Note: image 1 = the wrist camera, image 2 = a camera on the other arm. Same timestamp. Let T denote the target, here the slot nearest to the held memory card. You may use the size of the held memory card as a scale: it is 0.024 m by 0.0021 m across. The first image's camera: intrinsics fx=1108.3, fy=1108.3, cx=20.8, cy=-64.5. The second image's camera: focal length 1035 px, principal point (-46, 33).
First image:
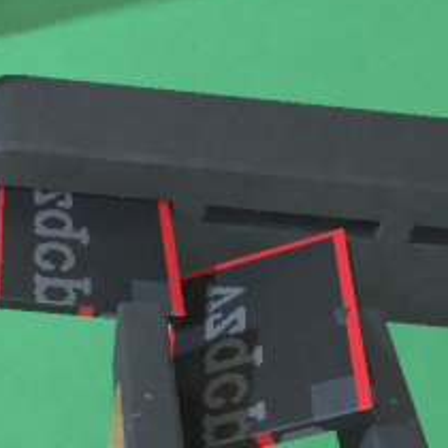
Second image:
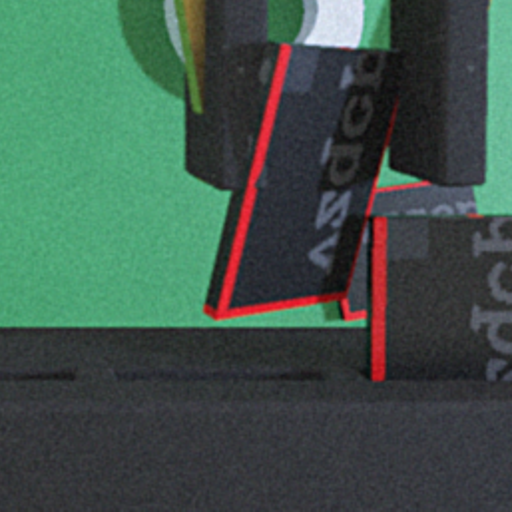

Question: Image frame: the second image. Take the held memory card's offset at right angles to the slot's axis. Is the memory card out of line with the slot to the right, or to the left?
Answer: right
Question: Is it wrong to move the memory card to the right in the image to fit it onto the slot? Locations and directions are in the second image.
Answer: Yes
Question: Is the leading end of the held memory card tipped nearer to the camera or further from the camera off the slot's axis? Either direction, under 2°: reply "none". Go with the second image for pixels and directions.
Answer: Further
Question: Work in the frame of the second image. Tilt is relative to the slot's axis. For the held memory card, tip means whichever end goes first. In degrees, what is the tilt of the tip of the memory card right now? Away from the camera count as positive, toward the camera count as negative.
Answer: +5°
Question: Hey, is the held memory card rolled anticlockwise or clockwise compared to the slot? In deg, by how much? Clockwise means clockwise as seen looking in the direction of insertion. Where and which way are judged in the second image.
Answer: Anticlockwise, 34°
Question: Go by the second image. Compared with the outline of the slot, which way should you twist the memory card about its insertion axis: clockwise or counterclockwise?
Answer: Twist it clockwise.
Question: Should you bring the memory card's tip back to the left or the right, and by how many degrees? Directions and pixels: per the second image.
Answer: The right, 12°
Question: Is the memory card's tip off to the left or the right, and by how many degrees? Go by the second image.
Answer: The left, 12°
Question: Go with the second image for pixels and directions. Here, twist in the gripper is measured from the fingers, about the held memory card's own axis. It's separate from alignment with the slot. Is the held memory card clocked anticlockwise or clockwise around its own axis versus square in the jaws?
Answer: Anticlockwise
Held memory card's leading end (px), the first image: (259, 259)
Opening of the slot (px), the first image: (291, 224)
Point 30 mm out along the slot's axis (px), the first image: (342, 406)
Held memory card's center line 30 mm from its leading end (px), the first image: (267, 425)
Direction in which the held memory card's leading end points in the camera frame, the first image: [0.17, -0.34, 0.92]
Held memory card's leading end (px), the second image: (277, 306)
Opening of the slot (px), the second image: (219, 373)
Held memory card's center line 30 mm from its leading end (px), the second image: (338, 64)
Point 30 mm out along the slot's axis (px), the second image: (222, 126)
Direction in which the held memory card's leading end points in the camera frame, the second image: [-0.18, 0.97, 0.18]
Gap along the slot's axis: 8.6 mm
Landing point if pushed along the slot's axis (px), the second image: (276, 377)
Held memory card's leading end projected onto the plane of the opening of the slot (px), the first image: (248, 213)
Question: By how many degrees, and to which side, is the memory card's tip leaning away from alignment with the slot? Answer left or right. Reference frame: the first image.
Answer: 6 degrees, right
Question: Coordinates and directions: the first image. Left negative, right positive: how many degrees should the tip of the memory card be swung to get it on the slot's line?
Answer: -6°
